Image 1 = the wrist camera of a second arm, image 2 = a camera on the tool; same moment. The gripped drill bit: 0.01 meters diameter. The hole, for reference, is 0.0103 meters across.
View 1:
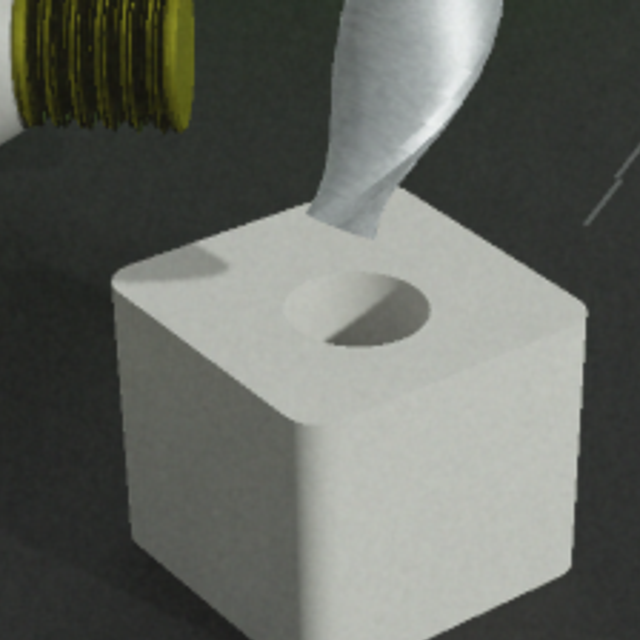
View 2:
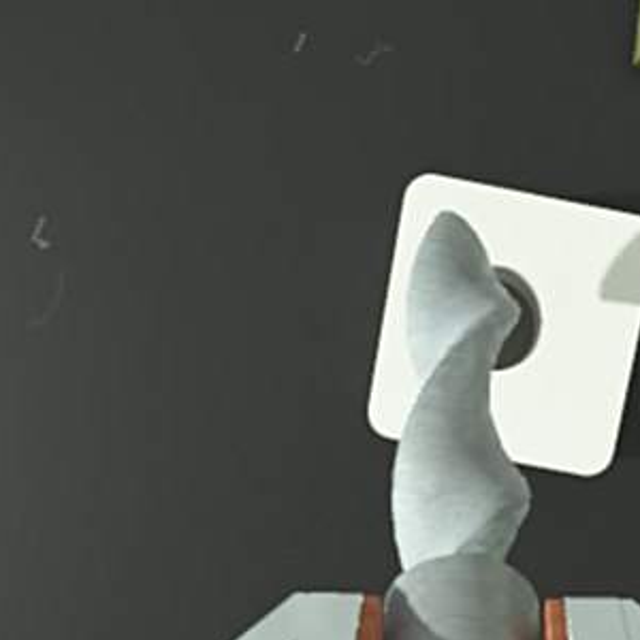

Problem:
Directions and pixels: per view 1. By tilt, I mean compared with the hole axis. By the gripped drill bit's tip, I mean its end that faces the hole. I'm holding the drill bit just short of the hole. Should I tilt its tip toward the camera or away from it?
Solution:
Away from the camera.
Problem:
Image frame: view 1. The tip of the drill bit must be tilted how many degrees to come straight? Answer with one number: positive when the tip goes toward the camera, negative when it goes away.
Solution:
-26°
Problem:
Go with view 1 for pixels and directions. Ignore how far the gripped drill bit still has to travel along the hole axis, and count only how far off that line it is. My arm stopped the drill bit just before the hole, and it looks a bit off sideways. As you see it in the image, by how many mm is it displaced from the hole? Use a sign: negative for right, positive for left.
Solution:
+1 mm
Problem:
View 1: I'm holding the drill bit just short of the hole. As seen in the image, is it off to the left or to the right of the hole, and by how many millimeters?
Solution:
To the left, 1 mm
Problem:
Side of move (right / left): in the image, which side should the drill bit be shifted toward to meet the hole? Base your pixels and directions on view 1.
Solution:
Right
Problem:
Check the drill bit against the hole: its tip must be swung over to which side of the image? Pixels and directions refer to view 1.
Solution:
Right
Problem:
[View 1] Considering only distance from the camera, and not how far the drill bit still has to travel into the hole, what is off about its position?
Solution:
It is too close to the camera
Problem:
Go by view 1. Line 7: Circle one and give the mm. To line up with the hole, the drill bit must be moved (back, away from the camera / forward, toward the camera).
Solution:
Back, away from the camera, 6 mm
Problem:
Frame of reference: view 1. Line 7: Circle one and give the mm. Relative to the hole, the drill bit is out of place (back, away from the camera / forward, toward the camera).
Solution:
Forward, toward the camera, 6 mm
